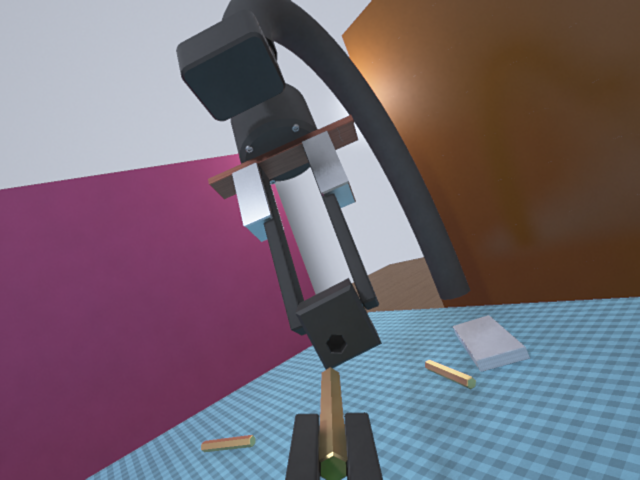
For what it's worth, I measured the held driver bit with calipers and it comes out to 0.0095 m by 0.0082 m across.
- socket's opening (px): (336, 344)
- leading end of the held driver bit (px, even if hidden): (330, 377)
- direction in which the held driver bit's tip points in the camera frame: [0.02, -0.03, 1.00]
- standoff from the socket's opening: 0.013 m
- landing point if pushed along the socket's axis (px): (330, 365)
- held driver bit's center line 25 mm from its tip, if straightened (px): (330, 407)

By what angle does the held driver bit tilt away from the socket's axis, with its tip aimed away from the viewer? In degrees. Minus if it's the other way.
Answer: 1

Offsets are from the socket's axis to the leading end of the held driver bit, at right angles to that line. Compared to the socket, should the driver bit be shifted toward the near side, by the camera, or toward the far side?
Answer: Toward the near side, 10 mm.

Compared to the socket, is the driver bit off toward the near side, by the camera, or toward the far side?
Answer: Toward the far side, 10 mm.
